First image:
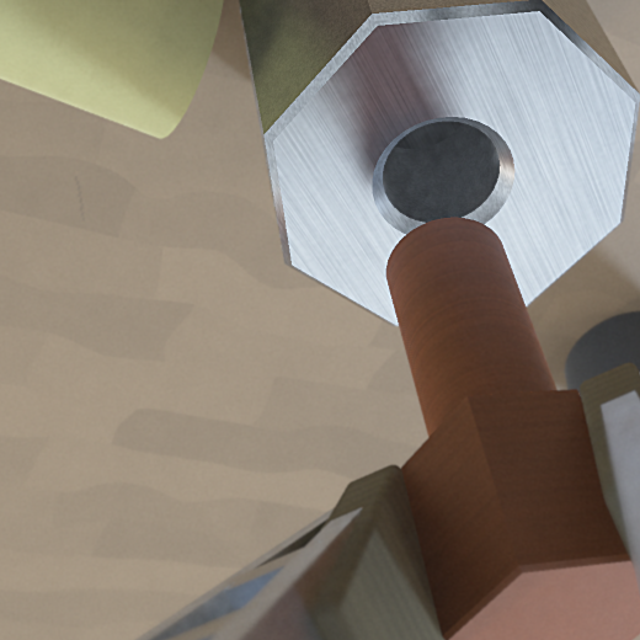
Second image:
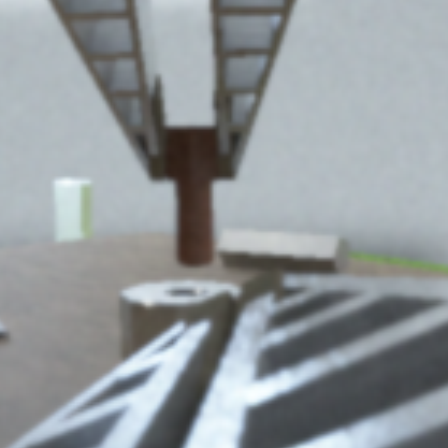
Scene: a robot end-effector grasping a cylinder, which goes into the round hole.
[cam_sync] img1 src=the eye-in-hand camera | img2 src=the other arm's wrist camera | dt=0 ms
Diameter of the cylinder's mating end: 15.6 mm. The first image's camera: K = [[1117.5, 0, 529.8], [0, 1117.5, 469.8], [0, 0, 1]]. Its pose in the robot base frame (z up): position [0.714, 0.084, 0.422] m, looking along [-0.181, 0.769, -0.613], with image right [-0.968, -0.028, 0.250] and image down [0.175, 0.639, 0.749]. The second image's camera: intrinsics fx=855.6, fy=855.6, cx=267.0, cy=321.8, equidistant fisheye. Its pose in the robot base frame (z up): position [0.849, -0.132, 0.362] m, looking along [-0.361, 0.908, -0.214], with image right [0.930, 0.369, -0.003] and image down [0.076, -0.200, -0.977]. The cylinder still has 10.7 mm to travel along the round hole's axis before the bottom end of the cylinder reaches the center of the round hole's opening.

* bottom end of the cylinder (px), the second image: (195, 264)
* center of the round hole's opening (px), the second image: (185, 292)
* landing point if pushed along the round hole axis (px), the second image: (195, 290)
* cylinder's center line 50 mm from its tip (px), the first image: (543, 571)
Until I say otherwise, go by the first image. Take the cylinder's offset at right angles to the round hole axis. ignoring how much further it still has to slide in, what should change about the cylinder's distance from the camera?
make it closer
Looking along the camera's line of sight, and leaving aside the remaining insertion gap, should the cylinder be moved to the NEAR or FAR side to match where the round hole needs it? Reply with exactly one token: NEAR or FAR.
NEAR
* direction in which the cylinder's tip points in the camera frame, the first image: [-0.25, -0.75, 0.61]
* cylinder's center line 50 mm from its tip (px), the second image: (193, 142)
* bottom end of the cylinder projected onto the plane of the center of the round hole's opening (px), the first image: (427, 208)
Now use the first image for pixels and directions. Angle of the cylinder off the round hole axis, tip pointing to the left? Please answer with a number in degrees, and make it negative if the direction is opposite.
0
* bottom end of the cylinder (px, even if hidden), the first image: (443, 258)
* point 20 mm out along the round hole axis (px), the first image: (477, 278)
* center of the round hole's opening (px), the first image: (444, 181)
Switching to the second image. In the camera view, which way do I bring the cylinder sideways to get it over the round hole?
To the left
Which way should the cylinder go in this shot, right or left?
It should go left.
